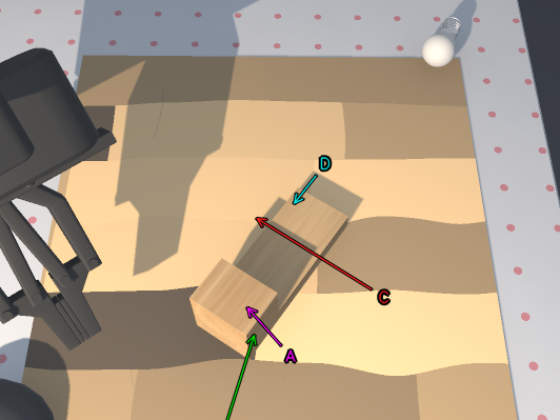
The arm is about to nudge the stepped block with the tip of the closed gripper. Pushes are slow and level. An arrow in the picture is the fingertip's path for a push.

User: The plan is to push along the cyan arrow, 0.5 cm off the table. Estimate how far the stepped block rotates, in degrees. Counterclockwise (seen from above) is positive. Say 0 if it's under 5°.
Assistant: 0
